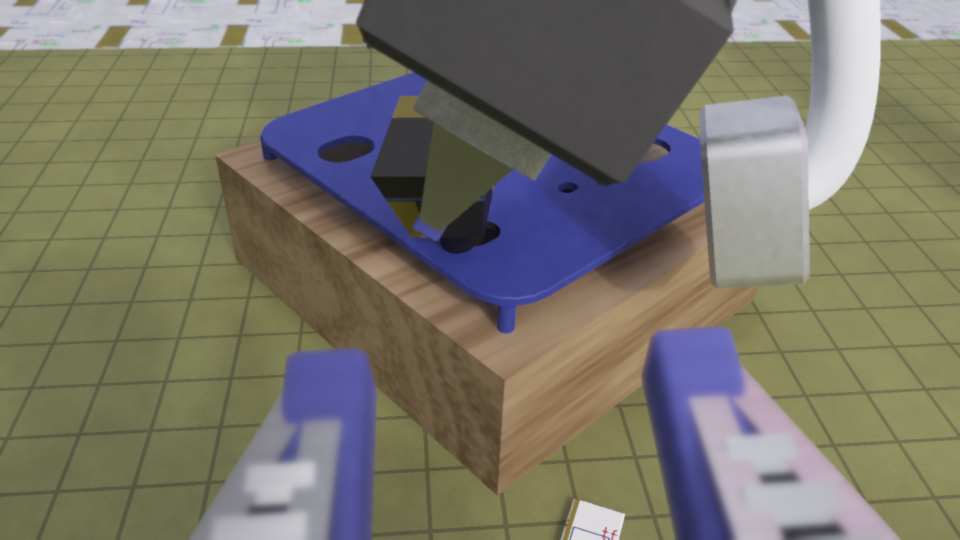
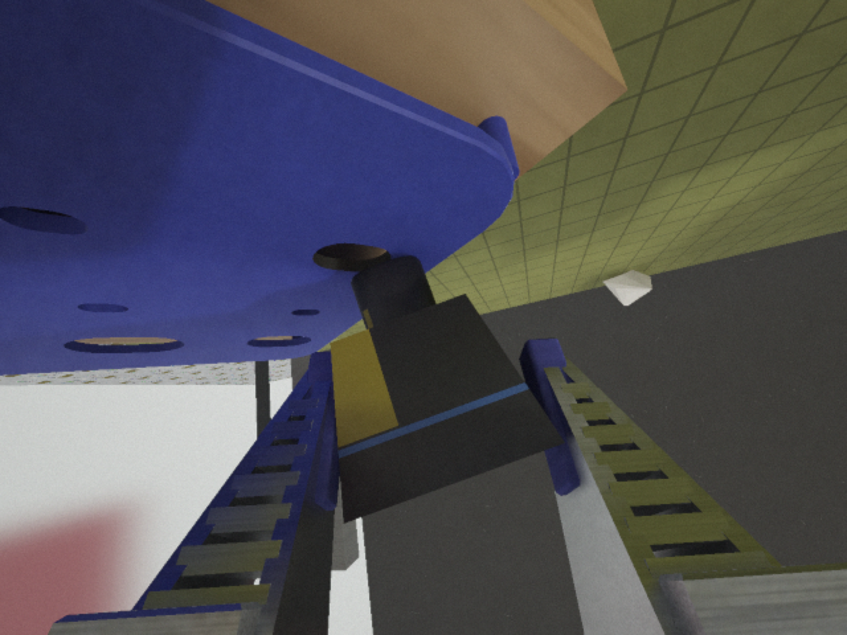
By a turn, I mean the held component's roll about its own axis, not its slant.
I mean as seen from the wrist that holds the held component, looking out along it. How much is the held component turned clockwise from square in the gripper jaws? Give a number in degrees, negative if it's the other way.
-3
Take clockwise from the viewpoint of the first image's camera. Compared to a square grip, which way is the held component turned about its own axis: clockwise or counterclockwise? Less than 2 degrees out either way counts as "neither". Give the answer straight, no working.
Counterclockwise
